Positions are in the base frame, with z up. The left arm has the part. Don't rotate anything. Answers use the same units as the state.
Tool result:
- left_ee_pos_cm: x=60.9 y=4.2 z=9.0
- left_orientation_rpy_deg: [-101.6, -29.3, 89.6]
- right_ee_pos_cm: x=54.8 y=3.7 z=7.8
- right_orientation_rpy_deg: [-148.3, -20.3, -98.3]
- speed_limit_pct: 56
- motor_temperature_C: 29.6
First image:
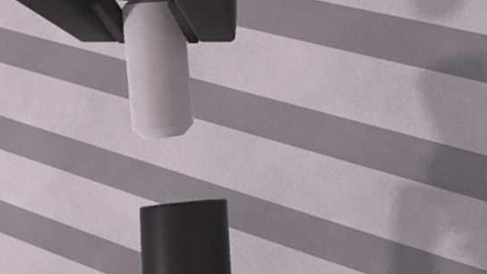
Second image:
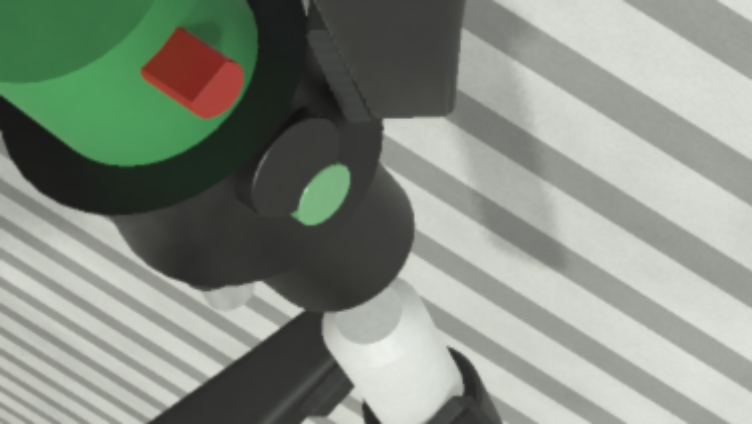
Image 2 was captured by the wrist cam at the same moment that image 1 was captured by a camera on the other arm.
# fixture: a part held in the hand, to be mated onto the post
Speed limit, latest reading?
56%
